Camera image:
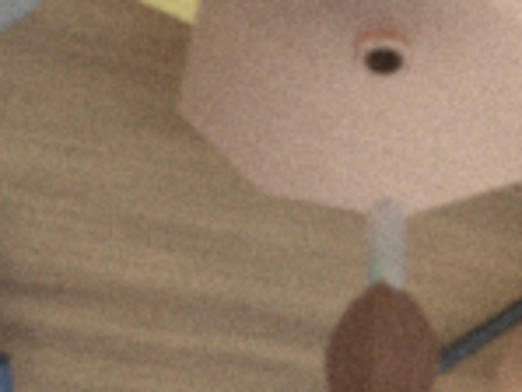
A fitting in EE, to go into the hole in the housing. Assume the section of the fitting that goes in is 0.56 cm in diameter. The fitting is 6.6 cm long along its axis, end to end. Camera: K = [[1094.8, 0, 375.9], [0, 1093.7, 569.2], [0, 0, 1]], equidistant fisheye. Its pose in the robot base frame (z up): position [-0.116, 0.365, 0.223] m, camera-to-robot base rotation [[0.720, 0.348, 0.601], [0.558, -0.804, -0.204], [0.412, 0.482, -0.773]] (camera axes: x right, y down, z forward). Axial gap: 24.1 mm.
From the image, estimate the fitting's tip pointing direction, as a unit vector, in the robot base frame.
[-0.09, 0.70, -0.71]
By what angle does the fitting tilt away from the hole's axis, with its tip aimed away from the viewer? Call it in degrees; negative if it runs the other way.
+0.4
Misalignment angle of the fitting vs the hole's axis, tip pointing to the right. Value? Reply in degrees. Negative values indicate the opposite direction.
+0.4
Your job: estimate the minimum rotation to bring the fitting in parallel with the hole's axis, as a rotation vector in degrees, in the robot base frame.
[0, 0, 0]
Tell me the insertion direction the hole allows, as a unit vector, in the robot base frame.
[-0.10, 0.70, -0.71]
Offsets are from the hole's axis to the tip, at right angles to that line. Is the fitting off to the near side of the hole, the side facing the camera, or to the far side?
far
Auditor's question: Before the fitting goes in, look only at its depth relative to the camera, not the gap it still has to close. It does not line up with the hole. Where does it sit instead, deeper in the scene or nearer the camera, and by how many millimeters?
Deeper in the scene, 9 mm
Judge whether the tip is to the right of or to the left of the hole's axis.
right
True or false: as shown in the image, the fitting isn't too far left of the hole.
True
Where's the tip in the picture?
[387, 208]
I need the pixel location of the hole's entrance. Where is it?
[383, 61]
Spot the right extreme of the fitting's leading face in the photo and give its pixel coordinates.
[405, 209]
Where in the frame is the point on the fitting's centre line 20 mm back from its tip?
[383, 314]
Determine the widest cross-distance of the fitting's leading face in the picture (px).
36
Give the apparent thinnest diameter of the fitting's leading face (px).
23
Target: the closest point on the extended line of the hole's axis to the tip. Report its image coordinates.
[379, 170]
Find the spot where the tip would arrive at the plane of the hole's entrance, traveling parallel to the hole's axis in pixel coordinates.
[390, 100]
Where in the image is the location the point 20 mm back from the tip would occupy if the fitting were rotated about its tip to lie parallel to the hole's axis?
[384, 314]
